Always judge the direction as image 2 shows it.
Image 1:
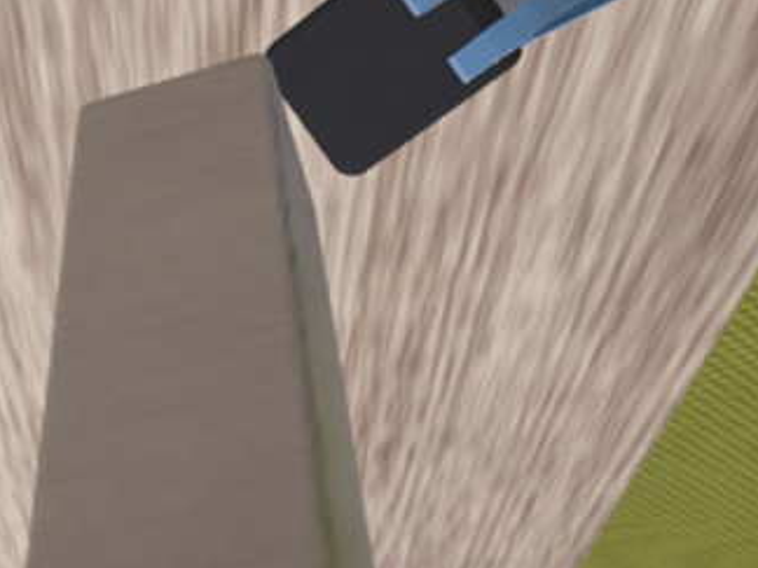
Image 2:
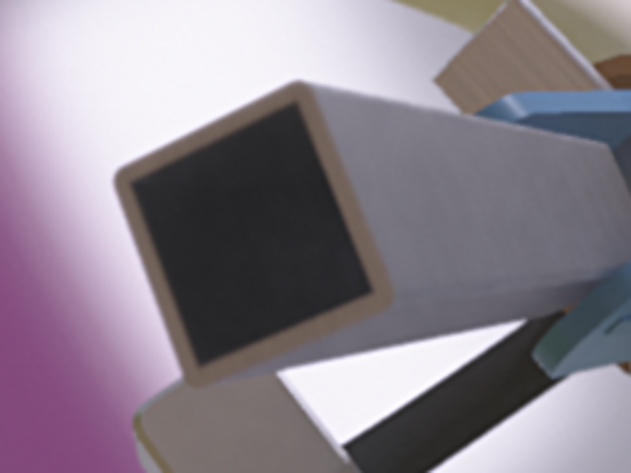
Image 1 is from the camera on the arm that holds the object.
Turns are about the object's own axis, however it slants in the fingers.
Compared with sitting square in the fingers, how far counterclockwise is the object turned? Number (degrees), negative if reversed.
-19
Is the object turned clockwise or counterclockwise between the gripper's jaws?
clockwise
